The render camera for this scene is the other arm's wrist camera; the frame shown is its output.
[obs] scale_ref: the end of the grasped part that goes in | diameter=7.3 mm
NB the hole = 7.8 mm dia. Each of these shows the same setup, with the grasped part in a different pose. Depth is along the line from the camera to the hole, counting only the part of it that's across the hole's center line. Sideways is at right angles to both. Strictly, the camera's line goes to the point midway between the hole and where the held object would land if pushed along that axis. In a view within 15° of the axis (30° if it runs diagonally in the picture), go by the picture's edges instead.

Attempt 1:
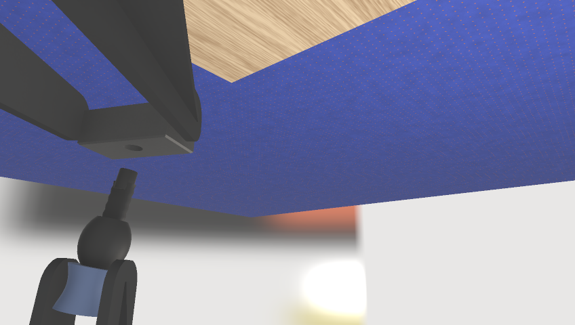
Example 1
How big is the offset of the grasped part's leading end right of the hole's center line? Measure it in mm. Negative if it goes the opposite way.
0

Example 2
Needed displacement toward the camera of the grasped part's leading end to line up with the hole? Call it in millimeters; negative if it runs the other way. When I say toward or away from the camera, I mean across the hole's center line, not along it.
-2
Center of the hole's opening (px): (133, 147)

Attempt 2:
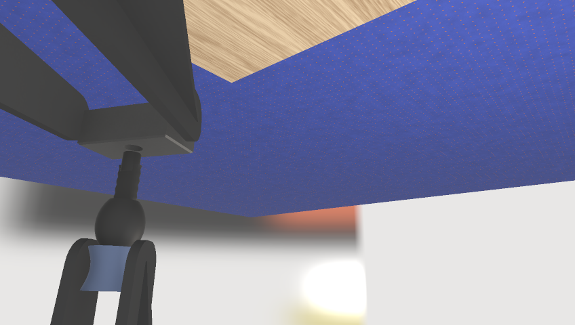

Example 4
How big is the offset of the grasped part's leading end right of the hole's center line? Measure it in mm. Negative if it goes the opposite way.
0

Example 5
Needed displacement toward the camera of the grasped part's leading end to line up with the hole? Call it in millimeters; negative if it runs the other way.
0
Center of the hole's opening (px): (133, 147)

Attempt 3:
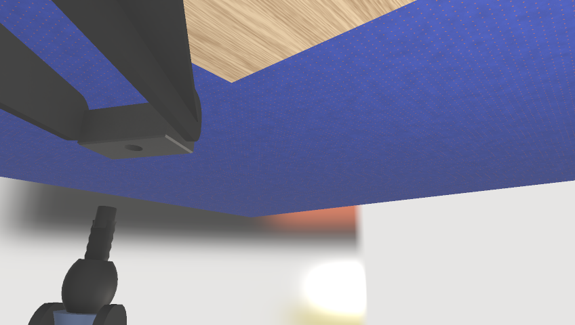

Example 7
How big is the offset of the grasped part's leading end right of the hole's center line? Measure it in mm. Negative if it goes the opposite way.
-6
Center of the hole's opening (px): (133, 147)

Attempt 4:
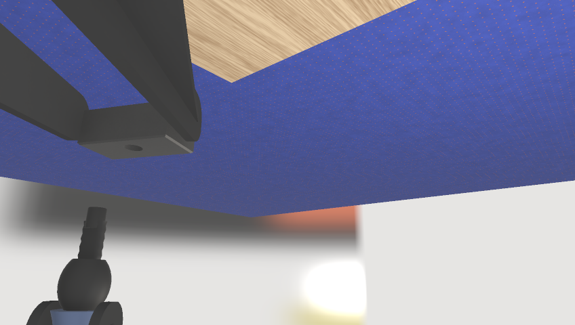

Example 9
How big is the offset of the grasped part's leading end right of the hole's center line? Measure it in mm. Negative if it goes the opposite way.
-10

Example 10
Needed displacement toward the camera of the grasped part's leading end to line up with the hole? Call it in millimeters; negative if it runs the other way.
9
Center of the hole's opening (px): (133, 147)

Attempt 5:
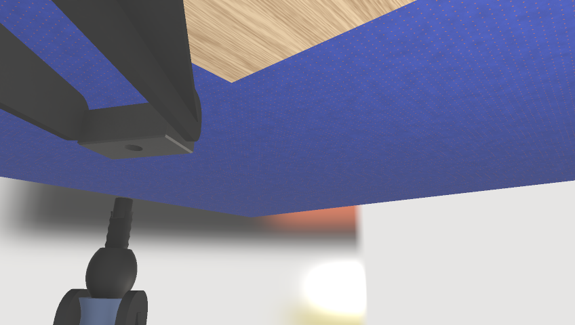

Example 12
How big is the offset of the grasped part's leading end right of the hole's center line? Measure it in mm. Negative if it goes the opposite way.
0

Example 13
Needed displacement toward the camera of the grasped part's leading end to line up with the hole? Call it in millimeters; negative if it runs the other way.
6
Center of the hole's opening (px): (133, 147)

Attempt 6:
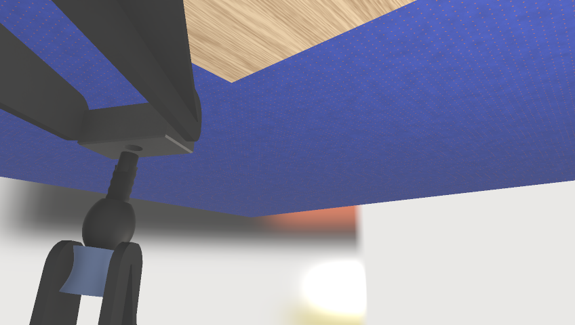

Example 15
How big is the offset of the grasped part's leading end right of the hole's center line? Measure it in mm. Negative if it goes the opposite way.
-1

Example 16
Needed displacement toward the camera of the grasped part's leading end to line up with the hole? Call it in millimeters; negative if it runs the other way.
-3
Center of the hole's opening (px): (133, 147)
